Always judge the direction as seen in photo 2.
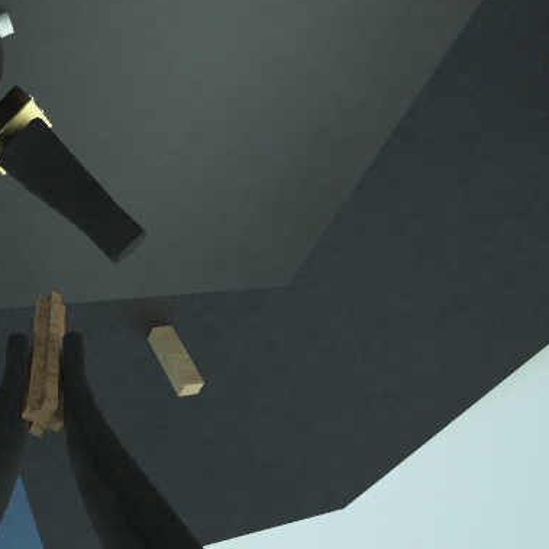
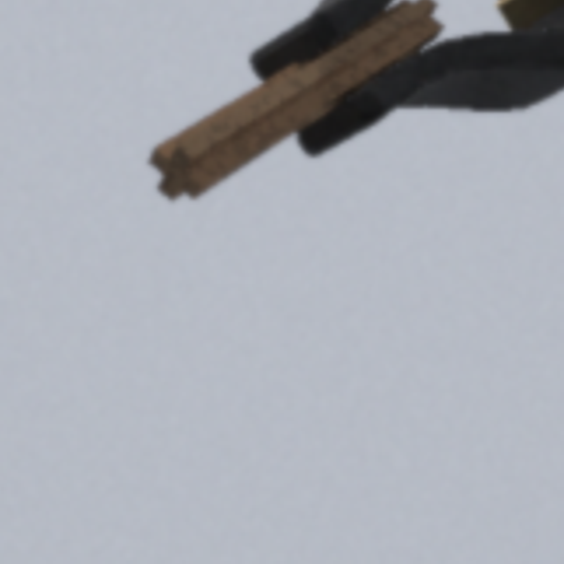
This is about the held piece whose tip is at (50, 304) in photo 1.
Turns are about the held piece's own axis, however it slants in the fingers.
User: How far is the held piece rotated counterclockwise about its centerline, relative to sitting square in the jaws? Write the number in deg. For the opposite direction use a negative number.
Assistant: 27

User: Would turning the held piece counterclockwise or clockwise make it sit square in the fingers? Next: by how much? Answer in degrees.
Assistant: 27° clockwise
